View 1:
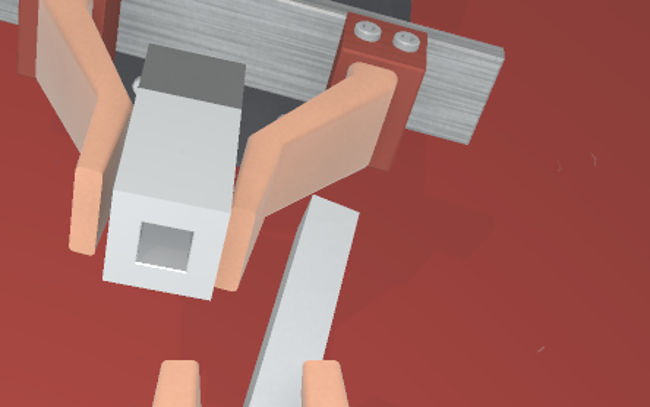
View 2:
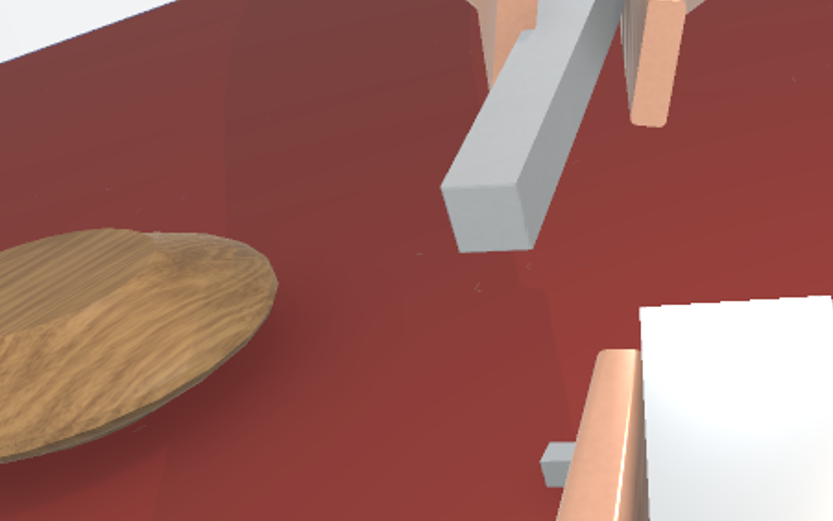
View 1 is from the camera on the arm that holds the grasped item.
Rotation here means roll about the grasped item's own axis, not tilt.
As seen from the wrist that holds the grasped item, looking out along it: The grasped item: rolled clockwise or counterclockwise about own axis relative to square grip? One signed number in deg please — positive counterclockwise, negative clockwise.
-16
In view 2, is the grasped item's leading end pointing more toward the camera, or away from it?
toward
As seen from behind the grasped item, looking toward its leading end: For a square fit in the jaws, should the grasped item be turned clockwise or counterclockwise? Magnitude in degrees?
16° counterclockwise
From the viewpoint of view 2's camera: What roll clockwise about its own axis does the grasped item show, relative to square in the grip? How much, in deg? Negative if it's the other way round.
-16
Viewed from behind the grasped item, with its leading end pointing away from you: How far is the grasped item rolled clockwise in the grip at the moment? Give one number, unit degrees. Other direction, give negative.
16
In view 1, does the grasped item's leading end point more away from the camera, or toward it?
away
